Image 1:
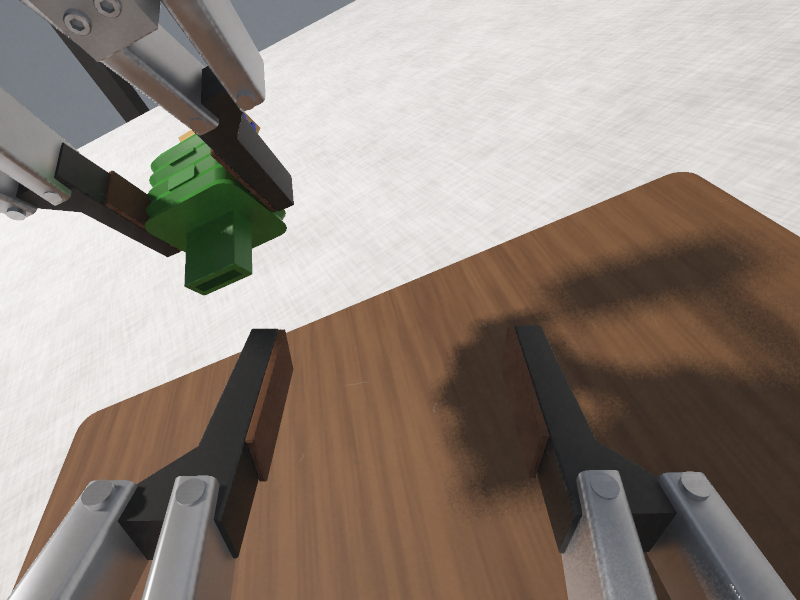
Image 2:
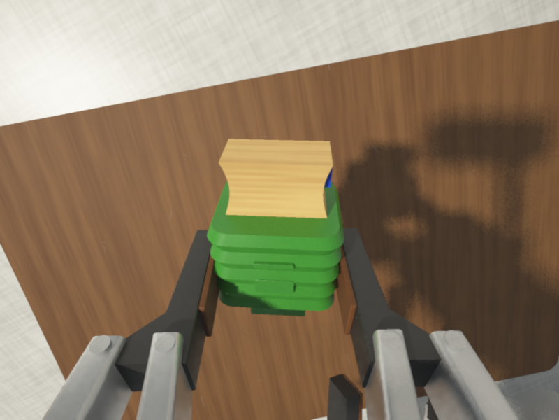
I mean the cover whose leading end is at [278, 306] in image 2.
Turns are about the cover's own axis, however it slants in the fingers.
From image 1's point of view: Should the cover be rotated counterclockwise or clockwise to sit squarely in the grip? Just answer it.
Clockwise
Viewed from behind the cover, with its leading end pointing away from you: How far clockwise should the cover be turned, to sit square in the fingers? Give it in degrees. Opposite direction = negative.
-4
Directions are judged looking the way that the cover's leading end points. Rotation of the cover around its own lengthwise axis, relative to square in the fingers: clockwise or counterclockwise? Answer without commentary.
Clockwise
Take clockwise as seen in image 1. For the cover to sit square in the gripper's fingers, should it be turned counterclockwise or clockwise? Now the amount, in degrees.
Clockwise, 4°
